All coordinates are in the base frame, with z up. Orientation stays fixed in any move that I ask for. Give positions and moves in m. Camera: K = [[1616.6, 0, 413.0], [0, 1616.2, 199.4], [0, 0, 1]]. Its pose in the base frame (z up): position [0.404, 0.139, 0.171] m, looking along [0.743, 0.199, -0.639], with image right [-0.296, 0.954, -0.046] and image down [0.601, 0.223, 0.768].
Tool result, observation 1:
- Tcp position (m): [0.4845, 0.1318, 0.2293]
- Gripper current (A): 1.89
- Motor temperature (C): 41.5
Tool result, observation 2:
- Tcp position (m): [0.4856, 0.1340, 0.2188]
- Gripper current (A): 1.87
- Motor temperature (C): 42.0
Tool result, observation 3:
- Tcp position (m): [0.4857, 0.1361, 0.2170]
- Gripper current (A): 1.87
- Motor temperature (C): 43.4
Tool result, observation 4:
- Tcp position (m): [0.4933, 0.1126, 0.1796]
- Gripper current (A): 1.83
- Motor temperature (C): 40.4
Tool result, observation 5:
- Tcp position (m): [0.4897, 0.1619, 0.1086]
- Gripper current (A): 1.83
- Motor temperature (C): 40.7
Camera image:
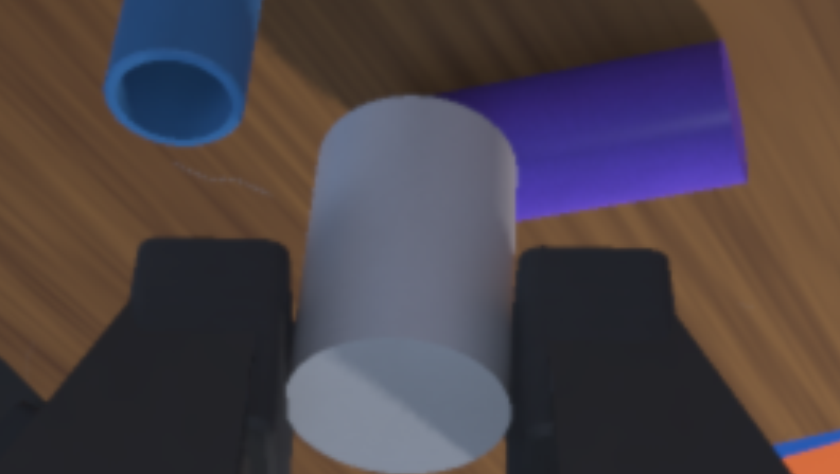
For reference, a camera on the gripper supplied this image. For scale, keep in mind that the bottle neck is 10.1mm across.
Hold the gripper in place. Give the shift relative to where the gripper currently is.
[0.0000, 0.0000, 0.0000]
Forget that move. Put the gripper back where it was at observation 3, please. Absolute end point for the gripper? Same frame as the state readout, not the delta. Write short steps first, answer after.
Now at [0.4897, 0.1619, 0.1086]
Move by [-0.0040, -0.0258, 0.1084]
x: 0.4897 - 0.0040 = 0.4857
y: 0.1619 - 0.0258 = 0.1361
z: 0.1086 + 0.1084 = 0.2170
=> [0.4857, 0.1361, 0.2170]
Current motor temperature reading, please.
40.7 C
